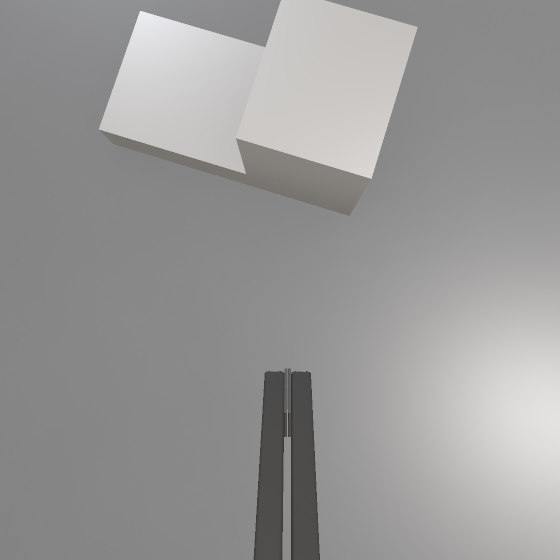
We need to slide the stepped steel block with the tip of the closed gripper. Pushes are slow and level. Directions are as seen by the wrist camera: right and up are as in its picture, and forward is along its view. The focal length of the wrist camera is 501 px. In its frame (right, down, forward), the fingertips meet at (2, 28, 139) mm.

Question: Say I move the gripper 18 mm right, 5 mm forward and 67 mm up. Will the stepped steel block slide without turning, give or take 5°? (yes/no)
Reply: no
